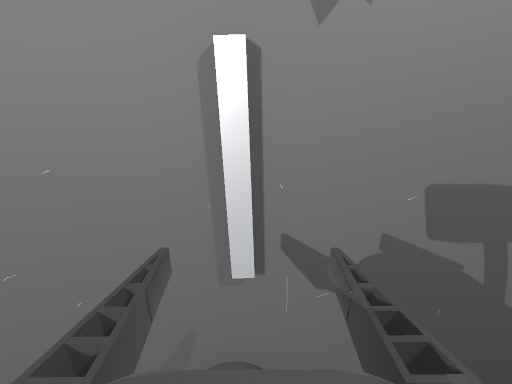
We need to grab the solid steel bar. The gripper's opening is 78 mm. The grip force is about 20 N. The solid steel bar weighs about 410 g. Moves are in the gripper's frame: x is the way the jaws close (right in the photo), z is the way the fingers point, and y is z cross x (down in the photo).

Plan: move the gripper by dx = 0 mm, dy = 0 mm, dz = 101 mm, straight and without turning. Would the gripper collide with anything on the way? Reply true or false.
true

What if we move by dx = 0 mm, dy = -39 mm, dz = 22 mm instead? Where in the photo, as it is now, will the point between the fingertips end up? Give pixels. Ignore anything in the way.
(250, 171)

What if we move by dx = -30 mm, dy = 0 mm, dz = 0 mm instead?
(188, 260)

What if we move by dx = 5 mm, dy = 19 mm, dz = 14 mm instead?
(259, 273)

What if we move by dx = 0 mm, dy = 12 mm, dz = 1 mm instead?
(250, 278)
